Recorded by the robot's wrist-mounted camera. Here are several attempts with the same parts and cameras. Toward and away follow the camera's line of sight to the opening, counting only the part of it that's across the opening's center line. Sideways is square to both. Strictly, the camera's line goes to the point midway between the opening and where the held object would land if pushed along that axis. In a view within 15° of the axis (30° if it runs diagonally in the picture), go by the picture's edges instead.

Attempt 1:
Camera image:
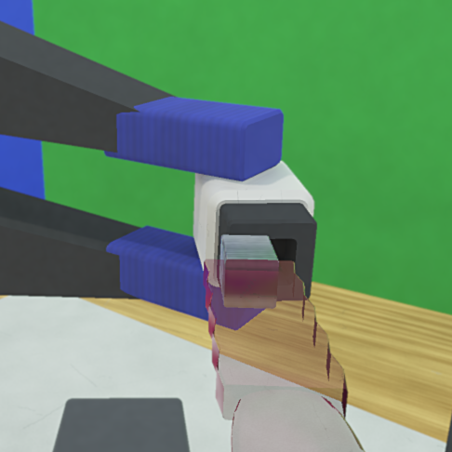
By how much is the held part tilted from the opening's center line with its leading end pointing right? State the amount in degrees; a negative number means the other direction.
2
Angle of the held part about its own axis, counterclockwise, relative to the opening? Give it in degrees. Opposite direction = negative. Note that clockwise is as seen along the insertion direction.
0
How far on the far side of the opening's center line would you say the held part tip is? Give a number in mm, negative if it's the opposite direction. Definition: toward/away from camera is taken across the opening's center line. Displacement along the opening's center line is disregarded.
-4.3
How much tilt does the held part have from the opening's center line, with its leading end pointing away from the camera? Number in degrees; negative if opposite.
5
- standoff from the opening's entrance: 4.4 mm

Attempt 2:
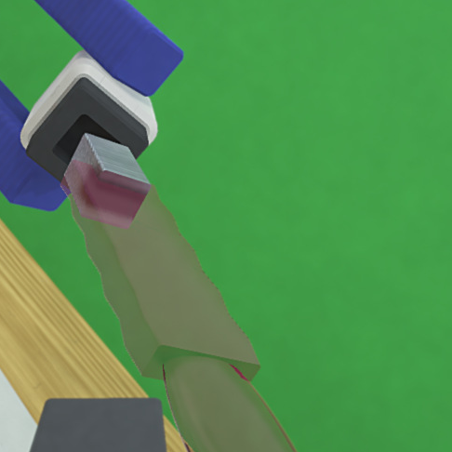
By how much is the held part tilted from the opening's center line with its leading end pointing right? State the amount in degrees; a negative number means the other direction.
-15
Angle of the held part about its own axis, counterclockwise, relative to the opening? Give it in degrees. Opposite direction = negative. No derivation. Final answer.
15
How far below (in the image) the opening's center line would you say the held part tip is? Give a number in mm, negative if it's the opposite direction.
-1.0
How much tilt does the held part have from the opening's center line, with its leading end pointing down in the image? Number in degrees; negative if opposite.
-12
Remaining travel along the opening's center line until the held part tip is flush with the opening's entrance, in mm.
Unclear from nearly end-on: probably 3 to 14 mm. A look from the side would settle it.

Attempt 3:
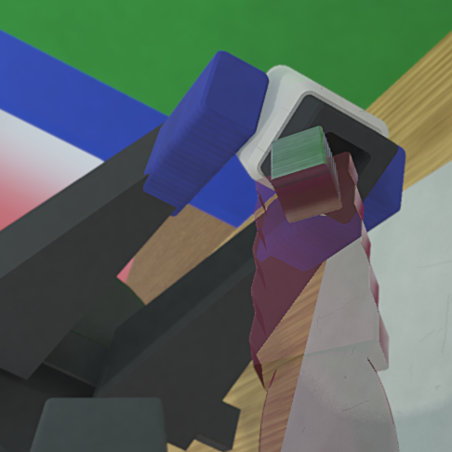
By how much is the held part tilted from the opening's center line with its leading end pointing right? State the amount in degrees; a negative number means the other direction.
11
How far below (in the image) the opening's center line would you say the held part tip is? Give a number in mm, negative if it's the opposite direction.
-2.7
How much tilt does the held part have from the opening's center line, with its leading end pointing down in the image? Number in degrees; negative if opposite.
-14
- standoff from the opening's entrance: 4.4 mm

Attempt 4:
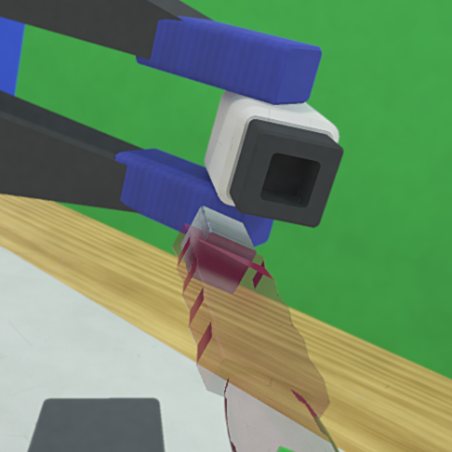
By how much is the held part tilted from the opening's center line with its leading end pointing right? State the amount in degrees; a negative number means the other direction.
0
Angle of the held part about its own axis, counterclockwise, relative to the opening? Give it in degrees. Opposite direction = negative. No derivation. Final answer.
-12
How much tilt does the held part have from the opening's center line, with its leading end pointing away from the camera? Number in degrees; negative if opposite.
0
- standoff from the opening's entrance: 8.6 mm

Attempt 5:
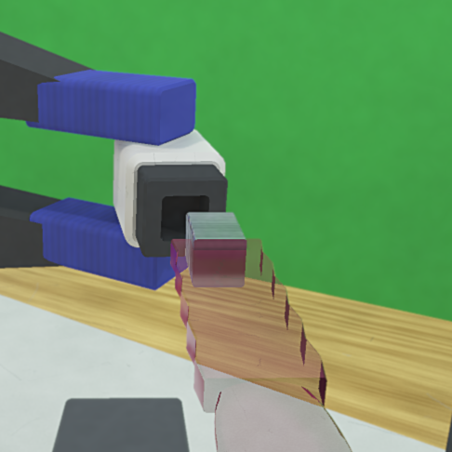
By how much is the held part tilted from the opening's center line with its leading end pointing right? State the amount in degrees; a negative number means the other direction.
5
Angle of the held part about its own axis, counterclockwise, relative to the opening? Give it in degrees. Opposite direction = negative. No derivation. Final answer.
1
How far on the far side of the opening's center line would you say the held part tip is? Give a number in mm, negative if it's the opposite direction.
-1.5
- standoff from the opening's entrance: 11.4 mm

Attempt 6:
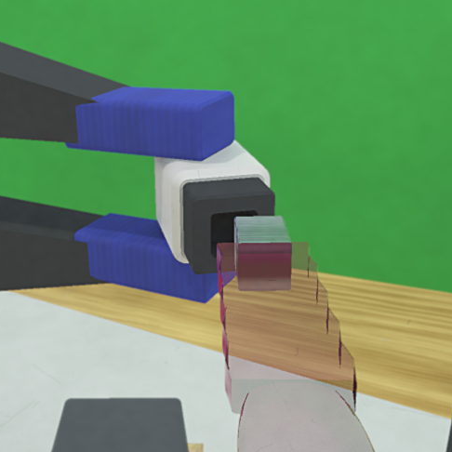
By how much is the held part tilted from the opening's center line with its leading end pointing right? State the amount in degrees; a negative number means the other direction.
12
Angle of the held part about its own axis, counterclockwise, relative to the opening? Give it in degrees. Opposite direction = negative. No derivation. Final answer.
0
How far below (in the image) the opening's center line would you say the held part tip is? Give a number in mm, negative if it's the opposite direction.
-3.9
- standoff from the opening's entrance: 11.2 mm

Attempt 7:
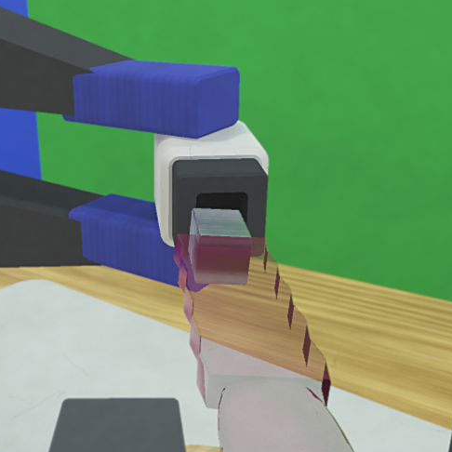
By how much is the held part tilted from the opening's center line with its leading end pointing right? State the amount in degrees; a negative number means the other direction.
1
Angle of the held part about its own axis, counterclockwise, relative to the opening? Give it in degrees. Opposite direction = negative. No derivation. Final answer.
-4
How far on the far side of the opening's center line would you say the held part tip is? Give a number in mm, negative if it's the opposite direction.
-0.7
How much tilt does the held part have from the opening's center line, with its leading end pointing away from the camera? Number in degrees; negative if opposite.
0
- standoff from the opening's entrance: 5.1 mm

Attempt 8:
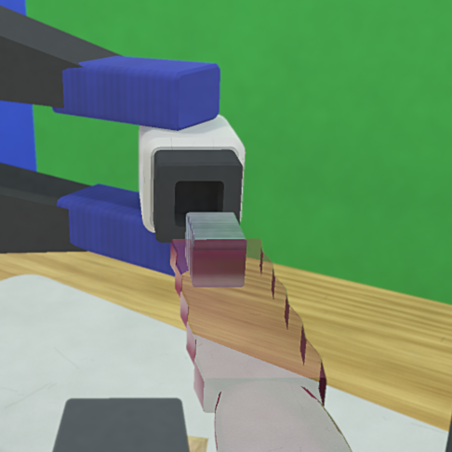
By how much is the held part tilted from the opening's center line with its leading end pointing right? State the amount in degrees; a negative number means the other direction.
0
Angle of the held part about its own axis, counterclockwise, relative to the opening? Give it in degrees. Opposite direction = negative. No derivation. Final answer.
0
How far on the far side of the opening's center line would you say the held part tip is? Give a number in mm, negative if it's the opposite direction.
0.0
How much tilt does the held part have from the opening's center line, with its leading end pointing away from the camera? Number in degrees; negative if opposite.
0
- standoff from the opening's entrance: 11.0 mm
